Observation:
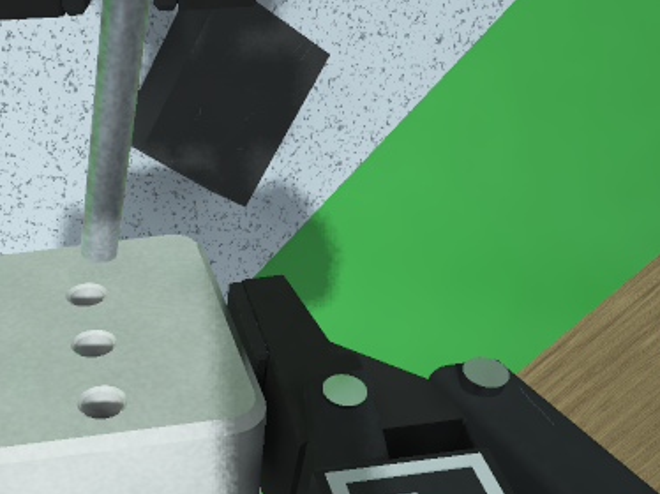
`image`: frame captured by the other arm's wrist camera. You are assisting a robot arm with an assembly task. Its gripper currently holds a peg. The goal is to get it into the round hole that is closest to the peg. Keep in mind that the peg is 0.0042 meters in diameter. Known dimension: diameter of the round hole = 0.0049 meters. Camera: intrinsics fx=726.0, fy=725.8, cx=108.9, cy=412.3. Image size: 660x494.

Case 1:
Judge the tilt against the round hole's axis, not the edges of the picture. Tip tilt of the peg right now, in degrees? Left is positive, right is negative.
+10°
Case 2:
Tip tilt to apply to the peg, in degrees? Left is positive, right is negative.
-10°
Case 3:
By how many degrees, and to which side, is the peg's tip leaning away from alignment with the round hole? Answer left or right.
10 degrees, left
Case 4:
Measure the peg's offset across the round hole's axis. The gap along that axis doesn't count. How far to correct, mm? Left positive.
2 mm
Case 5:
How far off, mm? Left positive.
-2 mm
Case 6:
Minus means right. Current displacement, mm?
-2 mm
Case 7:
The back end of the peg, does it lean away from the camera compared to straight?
No
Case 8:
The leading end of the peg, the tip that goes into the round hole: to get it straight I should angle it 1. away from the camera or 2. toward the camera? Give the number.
2
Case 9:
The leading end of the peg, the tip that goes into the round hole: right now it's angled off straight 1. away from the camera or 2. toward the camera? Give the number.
1
